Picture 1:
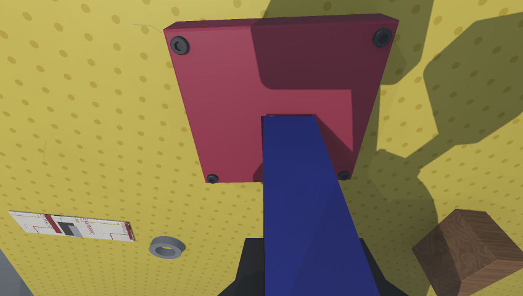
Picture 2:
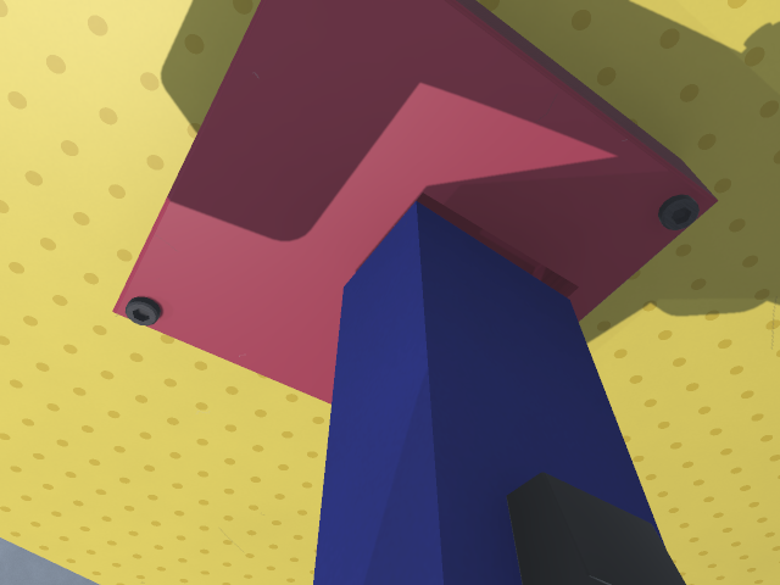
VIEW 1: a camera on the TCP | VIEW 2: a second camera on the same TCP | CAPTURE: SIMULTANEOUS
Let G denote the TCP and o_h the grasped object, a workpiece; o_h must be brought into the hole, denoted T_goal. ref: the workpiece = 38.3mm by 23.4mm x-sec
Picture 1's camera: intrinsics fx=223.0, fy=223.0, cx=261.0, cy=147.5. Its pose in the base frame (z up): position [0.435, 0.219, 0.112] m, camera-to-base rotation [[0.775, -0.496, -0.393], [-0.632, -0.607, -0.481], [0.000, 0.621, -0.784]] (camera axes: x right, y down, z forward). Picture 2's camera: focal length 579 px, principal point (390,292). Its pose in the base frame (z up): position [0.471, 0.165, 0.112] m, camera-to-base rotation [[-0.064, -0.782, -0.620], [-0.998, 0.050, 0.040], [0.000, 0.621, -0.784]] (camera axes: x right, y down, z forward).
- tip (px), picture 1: (286,148)
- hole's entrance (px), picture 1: (285,147)
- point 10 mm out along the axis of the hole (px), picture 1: (286,159)
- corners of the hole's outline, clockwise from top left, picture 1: (260,115), (312,114), (305,173), (263,174)
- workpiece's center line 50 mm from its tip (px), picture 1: (298,241)
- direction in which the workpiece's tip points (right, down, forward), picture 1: [0.00, -0.62, 0.78]
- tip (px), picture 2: (457,293)
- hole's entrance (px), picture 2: (466,284)
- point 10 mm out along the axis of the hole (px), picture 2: (471,316)
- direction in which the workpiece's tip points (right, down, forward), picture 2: [0.00, -0.62, 0.78]
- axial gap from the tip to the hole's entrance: 4.8 mm
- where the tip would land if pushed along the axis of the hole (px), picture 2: (455,278)
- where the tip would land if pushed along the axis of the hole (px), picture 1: (285,143)

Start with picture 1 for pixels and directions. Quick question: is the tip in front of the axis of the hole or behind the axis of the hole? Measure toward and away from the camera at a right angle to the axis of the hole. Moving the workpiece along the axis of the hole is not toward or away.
in front

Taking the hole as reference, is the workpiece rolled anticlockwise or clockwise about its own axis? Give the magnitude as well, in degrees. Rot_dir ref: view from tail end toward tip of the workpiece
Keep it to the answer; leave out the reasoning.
clockwise, 2°

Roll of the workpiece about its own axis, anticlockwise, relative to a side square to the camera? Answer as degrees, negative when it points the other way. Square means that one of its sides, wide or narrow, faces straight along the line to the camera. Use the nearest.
-10
